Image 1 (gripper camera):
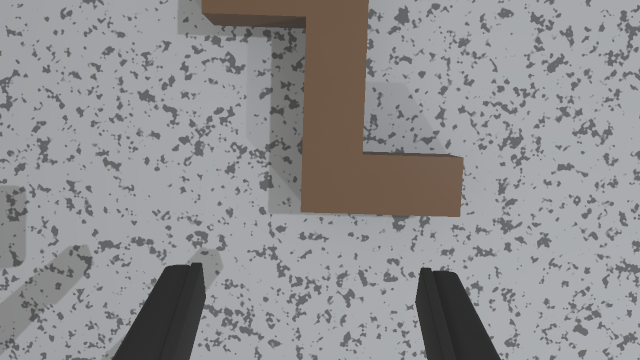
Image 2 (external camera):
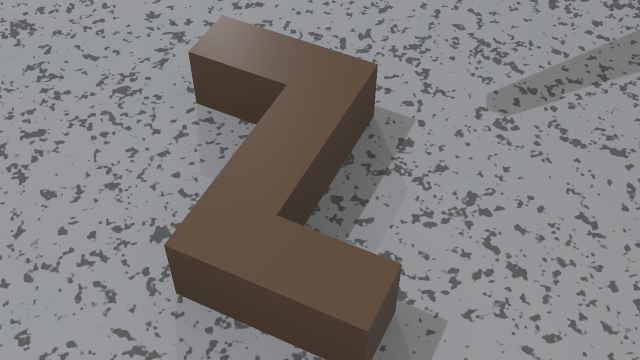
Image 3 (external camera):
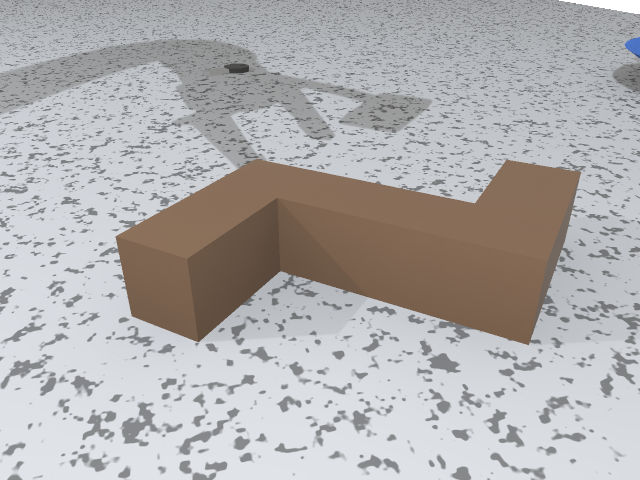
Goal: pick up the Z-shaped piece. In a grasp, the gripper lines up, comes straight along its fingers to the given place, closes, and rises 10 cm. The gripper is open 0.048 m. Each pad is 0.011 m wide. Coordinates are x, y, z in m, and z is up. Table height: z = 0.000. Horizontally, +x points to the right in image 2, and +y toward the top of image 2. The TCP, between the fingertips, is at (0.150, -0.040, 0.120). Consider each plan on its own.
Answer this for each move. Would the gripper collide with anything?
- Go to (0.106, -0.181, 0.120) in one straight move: No
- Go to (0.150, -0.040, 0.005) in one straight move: Yes
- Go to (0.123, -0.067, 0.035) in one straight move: No
